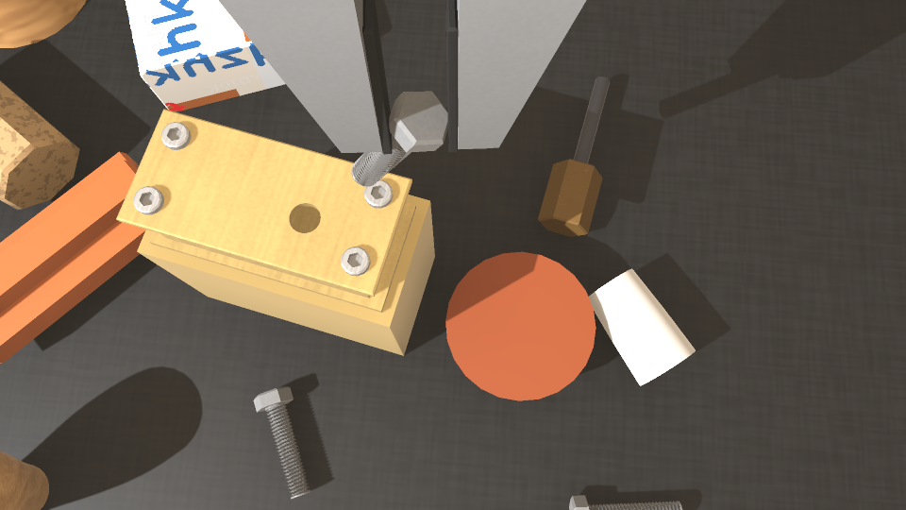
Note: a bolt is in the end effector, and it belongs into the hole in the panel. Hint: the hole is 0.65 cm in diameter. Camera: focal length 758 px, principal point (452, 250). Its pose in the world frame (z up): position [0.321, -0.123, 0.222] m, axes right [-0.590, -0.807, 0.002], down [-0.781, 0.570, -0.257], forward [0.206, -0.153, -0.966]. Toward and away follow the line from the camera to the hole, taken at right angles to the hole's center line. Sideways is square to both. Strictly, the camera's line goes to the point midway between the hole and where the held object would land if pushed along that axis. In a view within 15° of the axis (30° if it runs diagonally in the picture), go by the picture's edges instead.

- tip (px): (364, 173)
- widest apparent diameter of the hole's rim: 32 px
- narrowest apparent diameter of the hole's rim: 30 px
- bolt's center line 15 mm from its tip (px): (392, 147)
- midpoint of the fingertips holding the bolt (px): (420, 137)
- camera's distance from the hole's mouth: 16.0 cm
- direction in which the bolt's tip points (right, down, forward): [-0.43, 0.23, 0.87]
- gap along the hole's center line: 0.0080 m
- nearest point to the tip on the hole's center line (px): (297, 205)
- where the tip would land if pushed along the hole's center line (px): (369, 186)
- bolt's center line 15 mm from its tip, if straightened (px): (355, 143)
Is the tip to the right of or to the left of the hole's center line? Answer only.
right
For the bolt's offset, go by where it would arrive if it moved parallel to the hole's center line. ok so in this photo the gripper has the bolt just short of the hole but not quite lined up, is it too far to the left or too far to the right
too far to the right
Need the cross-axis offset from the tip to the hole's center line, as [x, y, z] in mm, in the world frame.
[2.2, 14.6, 0.0]
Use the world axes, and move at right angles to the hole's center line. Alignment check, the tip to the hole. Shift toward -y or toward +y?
+y
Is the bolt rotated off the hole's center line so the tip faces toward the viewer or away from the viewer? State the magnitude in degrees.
12 degrees away
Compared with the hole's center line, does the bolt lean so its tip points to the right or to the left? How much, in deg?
23 degrees left
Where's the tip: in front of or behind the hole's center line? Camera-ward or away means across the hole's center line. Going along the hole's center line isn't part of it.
behind
